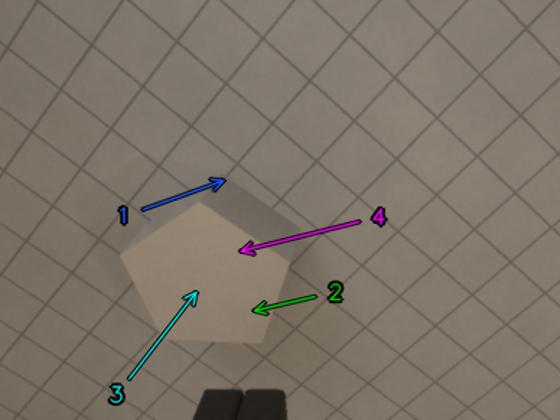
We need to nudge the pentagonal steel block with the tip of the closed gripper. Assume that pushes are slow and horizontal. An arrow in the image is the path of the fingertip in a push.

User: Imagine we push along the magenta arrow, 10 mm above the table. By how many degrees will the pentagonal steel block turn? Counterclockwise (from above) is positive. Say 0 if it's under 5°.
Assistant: 0
